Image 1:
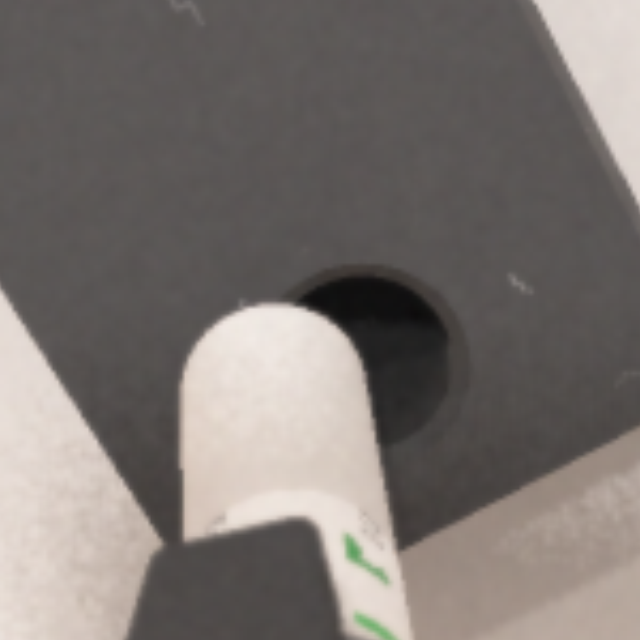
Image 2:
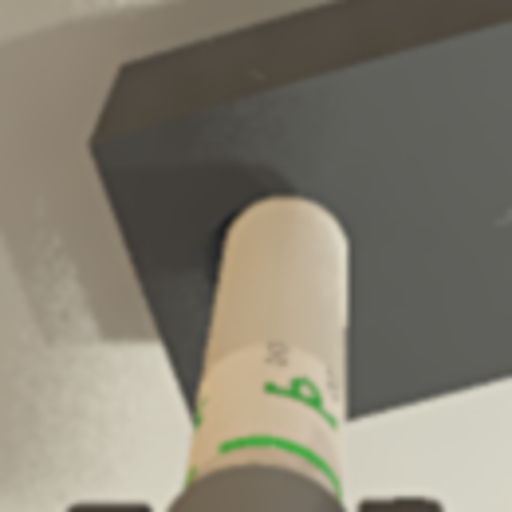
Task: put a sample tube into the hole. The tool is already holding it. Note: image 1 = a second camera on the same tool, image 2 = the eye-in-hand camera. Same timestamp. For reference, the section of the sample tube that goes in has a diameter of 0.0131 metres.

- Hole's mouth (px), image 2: (260, 267)
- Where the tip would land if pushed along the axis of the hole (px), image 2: (288, 219)
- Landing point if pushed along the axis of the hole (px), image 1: (274, 347)
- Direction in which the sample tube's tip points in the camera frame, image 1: [-0.04, -0.50, 0.86]
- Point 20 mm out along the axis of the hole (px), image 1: (367, 468)
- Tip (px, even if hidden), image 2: (286, 249)
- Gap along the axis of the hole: 9.0 mm
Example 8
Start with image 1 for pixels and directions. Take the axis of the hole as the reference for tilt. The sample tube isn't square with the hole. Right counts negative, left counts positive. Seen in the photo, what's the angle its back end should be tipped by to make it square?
2°
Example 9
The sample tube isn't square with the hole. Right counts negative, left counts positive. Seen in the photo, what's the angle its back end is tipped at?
-2°
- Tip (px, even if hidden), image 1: (273, 388)
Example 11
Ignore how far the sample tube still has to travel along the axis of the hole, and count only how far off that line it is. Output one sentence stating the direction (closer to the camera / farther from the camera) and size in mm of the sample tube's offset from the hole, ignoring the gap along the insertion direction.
The sample tube is 1.9 mm closer to the camera.
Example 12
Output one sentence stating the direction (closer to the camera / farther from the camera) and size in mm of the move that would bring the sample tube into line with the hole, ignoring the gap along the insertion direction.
Move it 1.9 mm farther from the camera.
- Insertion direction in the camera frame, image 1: [0.00, -0.49, 0.87]
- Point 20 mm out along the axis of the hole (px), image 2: (255, 342)
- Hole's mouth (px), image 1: (361, 370)
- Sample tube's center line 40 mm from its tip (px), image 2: (268, 441)
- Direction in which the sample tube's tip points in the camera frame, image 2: [0.01, -0.44, 0.90]
